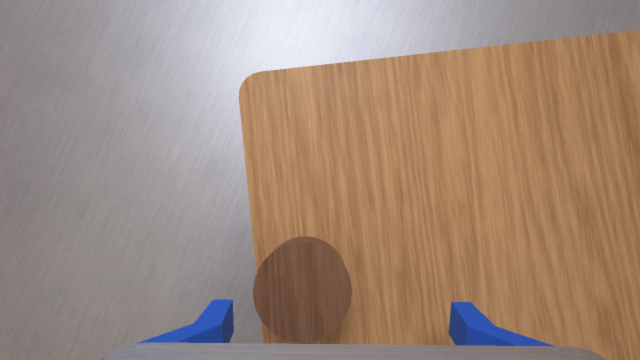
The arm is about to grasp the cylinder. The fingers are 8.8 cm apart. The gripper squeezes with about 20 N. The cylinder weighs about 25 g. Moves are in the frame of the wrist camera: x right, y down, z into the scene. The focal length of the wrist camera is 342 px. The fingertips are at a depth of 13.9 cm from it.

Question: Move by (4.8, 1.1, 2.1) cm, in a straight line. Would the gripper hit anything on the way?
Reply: Yes.

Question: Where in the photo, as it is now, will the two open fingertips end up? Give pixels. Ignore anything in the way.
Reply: (347, 322) and (535, 324)
